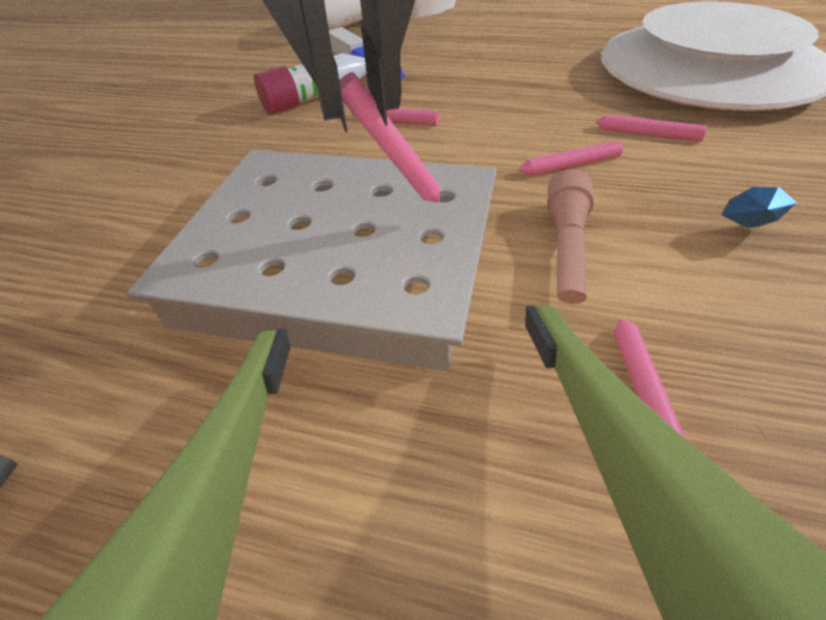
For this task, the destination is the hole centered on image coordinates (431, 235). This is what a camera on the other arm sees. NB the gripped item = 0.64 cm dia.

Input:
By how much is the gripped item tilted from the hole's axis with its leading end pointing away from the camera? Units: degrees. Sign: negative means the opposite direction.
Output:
7
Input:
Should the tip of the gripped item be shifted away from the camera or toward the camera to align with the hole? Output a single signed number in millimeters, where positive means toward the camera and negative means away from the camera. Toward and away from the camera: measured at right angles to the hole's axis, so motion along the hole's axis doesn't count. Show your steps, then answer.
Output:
Leading end at (437, 200), hole at (431, 235)
Gap along the axis ≈ 6.8 mm
Pushed straight in, it lands at (437, 219)
Its miss has a component of 15.9 px away from the camera
Scale that way ≈ 2.02 px/mm
Offset = 15.9 / 2.02 = 7.9 mm
So: 7.9
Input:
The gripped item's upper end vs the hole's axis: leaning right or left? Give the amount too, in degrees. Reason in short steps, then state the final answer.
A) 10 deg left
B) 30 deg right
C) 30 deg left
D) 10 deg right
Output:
Leading end at (437, 200)
30 mm back along its center line: (378, 125)
If it were straight, that would be at (436, 101)
The difference has a component of 58.5 px left
At about 3.89 px/mm, that's 58.5 / 3.89 = 15.0 mm
Its upper end leans asin(15.0 / 30) = 30° that way, so its leading end points right
So: C
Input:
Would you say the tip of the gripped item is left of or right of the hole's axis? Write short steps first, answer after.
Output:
Leading end at (437, 200), hole at (431, 235)
Gap along the axis ≈ 6.8 mm
Pushed straight in, it lands at (437, 219)
Its miss has a component of 6.8 px right
Scale that way ≈ 3.28 px/mm
Offset = 6.8 / 3.28 = 2.1 mm
So: right
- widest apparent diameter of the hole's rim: 23 px
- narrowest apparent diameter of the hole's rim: 15 px
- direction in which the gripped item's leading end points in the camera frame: [0.54, 0.50, 0.67]
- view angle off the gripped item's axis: 55 deg
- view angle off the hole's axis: 52 deg
